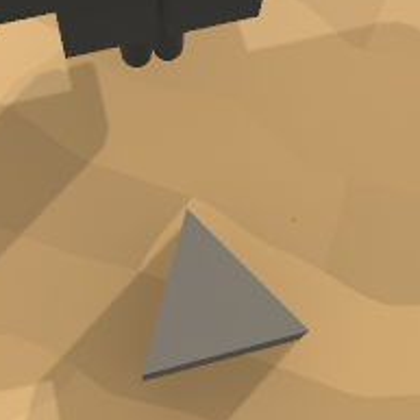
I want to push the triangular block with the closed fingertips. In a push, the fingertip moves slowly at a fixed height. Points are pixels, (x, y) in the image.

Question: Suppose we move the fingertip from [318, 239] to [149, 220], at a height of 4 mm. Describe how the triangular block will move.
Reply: It slides, and turns counterclockwise by about 35° (seen from above).

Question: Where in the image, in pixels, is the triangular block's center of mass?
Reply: [210, 309]
